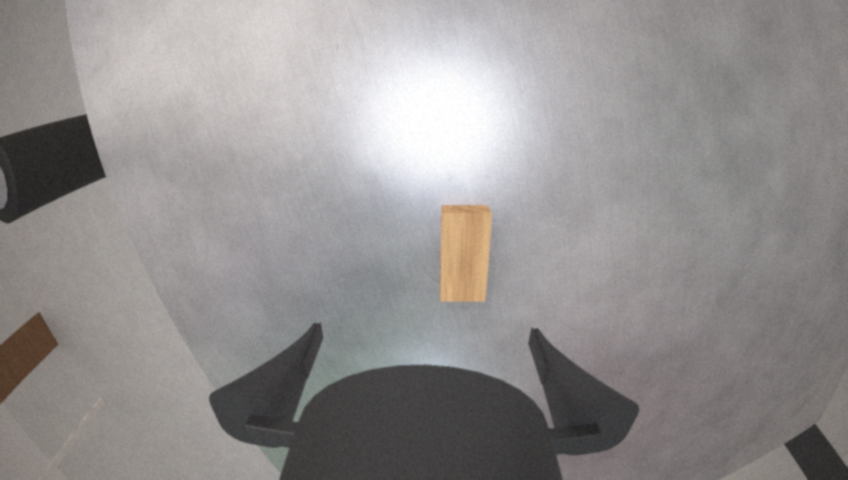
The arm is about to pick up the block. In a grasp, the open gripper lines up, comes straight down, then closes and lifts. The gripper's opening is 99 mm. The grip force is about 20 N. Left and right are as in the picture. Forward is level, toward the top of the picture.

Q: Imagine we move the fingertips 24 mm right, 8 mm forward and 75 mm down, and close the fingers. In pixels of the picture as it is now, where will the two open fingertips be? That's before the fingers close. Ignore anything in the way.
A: [386, 249] and [540, 253]

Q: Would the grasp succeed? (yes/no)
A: yes
